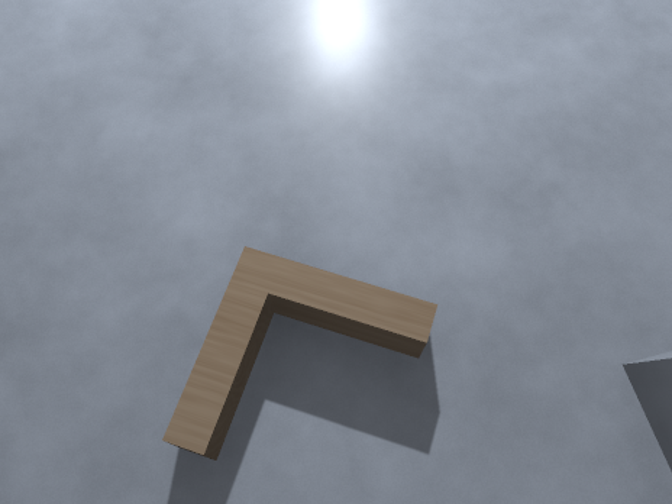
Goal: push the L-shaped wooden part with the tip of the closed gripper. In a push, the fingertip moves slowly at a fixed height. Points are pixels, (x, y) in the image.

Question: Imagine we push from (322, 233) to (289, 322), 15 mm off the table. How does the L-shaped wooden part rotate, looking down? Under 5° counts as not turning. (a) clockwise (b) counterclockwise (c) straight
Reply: c
